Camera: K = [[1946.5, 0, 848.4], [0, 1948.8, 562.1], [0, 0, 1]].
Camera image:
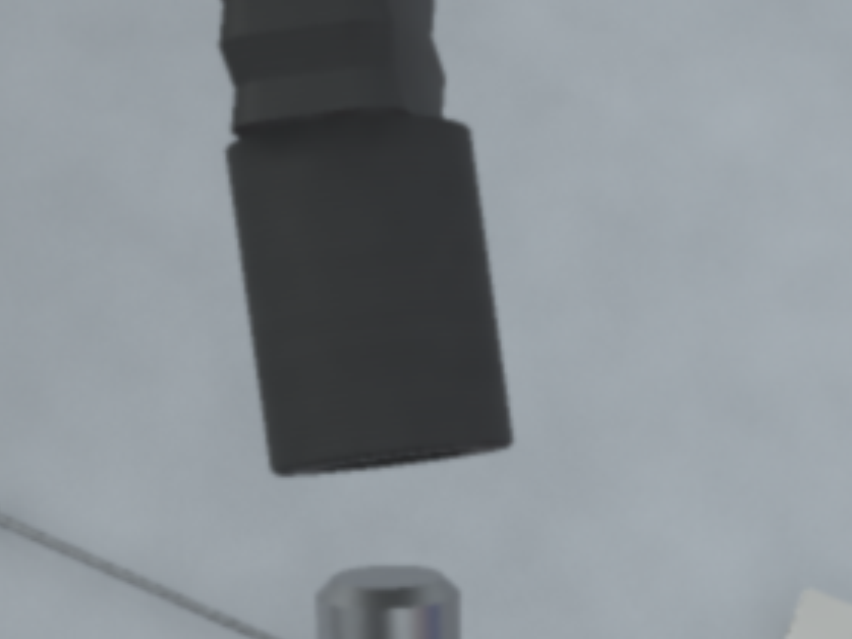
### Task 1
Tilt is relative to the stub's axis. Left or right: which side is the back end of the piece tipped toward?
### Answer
Left
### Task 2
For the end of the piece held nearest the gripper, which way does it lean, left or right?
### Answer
left
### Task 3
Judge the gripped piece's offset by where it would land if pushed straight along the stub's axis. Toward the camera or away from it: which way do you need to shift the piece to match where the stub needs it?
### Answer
Away
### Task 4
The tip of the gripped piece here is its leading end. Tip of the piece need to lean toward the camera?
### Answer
No
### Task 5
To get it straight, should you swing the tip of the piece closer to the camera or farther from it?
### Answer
farther
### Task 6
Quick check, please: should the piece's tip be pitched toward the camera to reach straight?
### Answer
No
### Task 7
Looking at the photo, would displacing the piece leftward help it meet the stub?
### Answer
Yes
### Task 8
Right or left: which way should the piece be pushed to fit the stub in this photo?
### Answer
It should be pushed to the left.
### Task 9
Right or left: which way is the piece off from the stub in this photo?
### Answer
It's off to the right.
